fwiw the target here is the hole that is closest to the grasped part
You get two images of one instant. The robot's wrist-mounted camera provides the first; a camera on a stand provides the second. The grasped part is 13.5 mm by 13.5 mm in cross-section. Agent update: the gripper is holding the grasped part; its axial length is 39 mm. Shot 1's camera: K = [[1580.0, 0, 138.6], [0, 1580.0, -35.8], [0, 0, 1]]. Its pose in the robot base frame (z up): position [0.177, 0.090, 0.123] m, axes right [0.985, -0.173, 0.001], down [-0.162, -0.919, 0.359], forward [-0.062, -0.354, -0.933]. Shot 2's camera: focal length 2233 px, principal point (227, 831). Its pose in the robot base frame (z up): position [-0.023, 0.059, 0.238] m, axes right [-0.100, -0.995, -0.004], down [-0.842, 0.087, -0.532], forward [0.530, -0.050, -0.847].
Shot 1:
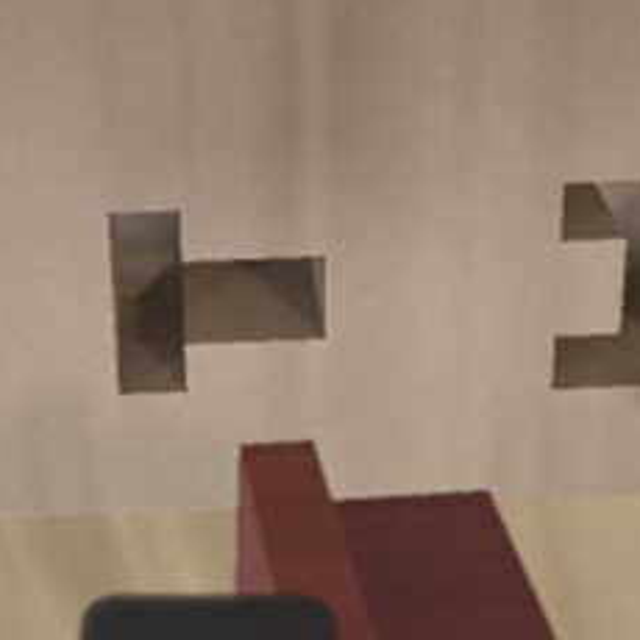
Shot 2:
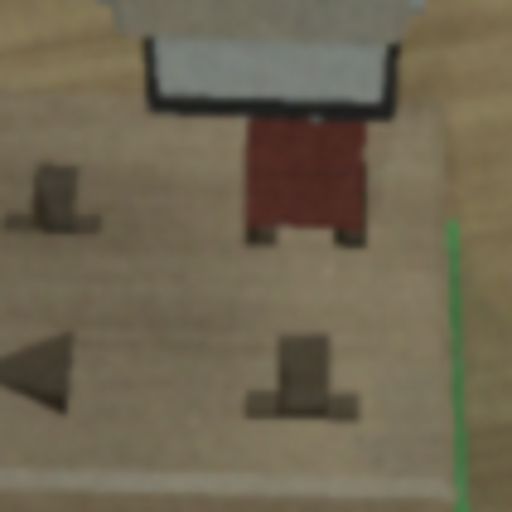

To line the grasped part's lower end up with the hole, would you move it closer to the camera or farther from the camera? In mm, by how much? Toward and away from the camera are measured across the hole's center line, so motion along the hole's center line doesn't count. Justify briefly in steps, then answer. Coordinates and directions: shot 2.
Shot 2: tip at (305, 192), hole at (303, 376)
Shot 1: tip at (361, 541), hole at (219, 302)
Let g be the gap along the axis, d the offset away from shot 2's camera, and s the offset to the right in shot 2
s ≈ -0.5 mm
In shot 2 it looks 21.0 mm out along the axis: 0.69 g + 0.72 d = 21.0
In shot 1 it looks 6.4 mm across the axis (right is positive): 1.0 d - 0.06 s = 6.4
Solving: g = 23.8 mm, d = 6.4 mm
Answer: Closer, 6.4 mm
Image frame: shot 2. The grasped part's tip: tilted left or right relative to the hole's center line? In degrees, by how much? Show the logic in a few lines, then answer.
Tip at (305, 192)
10 mm back along its center line: (308, 118)
If it were straight, that would be at (308, 123)
The difference has a component of 0.3 px left
At about 8.79 px/mm, that's 0.3 / 8.79 = 0.0 mm
Its tail end leans asin(0.0 / 10) = 0° that way
Answer: 0°
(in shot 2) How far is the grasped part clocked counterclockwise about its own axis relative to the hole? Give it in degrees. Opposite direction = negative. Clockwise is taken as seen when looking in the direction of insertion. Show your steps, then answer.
Across its tip, its midline runs from (248, 189) to (363, 194)
Matched to the hole, that would run from (248, 191) to (363, 193)
So it's rolled about 3° clockwise
Answer: -3
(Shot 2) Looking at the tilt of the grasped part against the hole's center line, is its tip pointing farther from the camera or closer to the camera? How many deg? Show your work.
If it were straight, the grasped part would be seen about 48° from end-on
It's seen about 53° from end-on
Its tail end leans 53 - 48 = 5° farther from the camera, so its tip points closer to the camera
Answer: Closer, 5°
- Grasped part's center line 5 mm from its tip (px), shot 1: (383, 609)
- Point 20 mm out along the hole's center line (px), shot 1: (236, 503)
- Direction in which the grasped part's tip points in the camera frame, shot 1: [-0.09, -0.35, 0.93]
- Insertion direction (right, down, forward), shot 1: [0.00, -0.36, 0.93]
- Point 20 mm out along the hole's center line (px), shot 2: (307, 255)
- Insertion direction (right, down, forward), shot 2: [0.00, 0.53, 0.85]
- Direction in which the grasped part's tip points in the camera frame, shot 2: [0.00, 0.61, 0.79]
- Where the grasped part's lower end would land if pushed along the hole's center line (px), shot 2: (301, 338)
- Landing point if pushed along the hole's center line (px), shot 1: (314, 293)
